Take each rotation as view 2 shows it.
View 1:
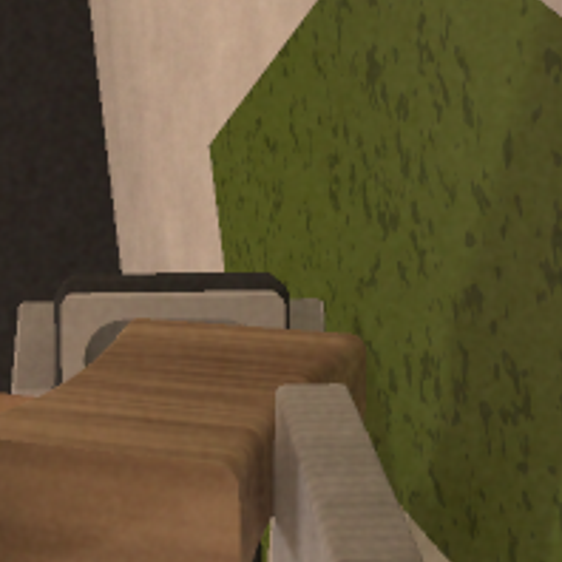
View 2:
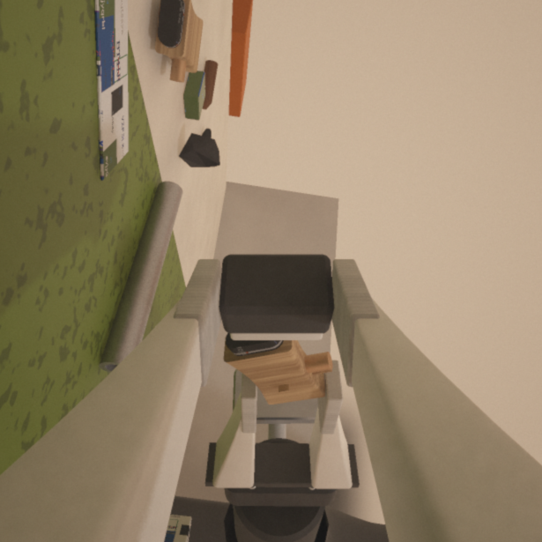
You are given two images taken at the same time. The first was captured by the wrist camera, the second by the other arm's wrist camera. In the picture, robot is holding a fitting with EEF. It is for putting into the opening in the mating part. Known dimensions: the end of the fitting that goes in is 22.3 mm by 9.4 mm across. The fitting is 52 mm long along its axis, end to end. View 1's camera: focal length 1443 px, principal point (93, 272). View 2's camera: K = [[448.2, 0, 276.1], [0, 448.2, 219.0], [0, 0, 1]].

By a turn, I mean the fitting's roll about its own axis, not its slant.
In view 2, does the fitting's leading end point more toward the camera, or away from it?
Toward
